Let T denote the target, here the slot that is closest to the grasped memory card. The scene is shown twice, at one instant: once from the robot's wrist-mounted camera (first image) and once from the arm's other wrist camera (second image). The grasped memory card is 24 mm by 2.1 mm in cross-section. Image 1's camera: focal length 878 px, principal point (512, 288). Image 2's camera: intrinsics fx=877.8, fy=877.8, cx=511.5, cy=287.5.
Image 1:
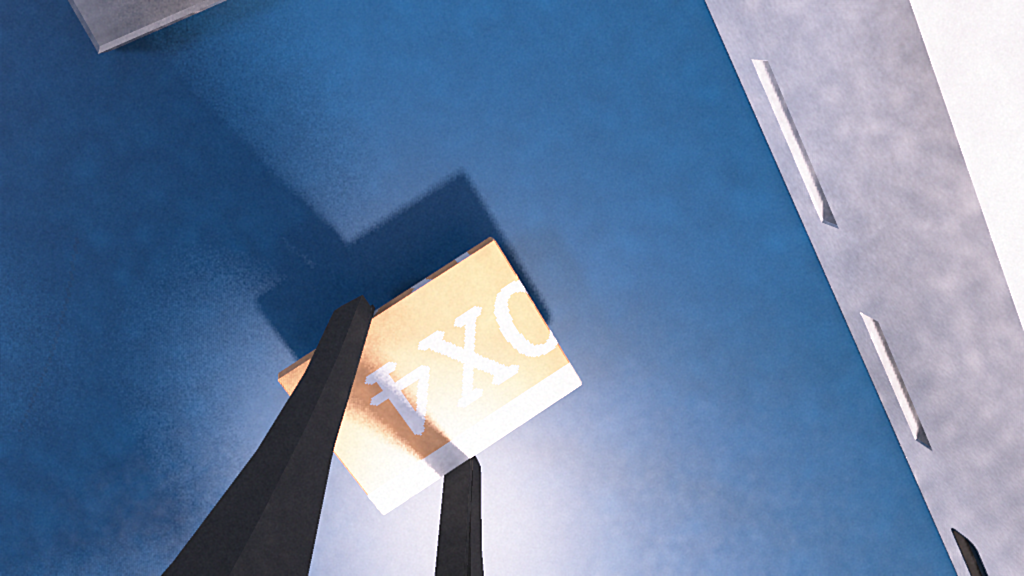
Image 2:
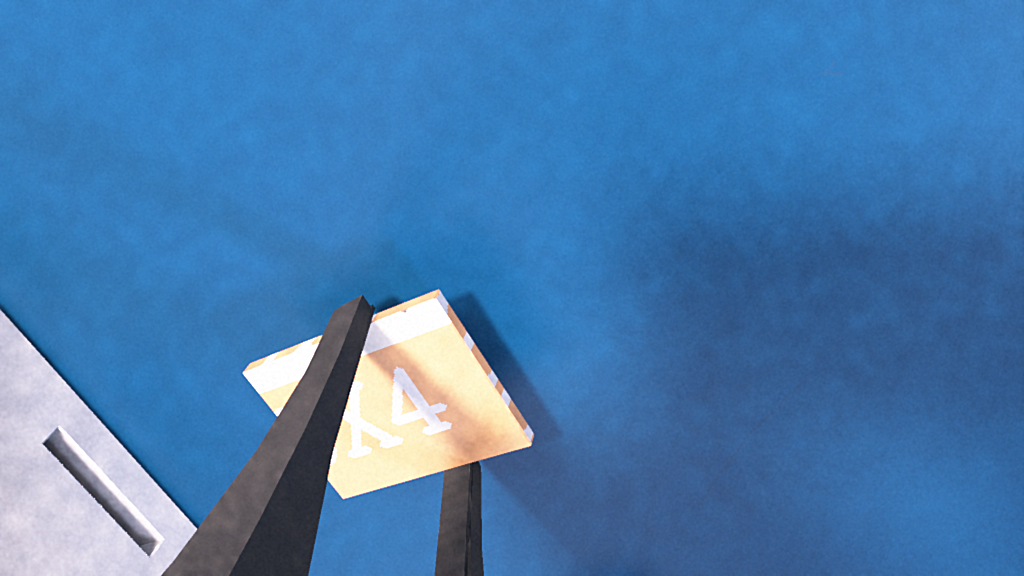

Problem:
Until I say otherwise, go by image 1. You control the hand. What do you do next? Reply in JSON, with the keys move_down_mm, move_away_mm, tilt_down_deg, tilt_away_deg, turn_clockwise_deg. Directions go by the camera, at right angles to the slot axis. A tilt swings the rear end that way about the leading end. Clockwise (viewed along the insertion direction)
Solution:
{"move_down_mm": 0.0, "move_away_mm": 0.5, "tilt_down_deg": 0, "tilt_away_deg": 0, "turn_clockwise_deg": 0}
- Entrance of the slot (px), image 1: (796, 146)
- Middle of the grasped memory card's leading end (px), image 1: (538, 312)
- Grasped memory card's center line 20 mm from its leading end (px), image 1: (409, 395)
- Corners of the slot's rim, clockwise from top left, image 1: (753, 61), (767, 62), (837, 226), (822, 221)
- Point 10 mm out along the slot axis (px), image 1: (734, 185)
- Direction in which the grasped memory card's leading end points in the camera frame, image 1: [0.84, -0.54, 0.05]
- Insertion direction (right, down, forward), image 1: [0.84, -0.54, 0.06]
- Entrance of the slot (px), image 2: (106, 493)
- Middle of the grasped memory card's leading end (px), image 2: (296, 433)
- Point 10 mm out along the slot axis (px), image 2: (147, 479)
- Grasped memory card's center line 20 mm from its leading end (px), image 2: (410, 395)
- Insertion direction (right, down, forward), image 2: [-0.85, 0.31, 0.43]
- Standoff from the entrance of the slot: 41 mm
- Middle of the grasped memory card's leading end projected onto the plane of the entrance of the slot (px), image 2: (105, 496)
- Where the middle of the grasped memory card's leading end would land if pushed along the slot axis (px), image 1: (797, 145)
